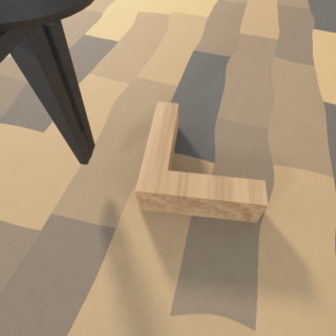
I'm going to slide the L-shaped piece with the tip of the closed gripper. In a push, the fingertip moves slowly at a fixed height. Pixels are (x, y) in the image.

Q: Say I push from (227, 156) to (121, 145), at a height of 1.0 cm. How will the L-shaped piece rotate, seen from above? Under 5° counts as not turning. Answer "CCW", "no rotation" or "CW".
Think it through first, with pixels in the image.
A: In the image, it goes mostly left.
The center of mass is at (181, 170).
The push's line passes above the center of mass.
Pushing left, above the center of mass, turns it counterclockwise.
Answer: CCW
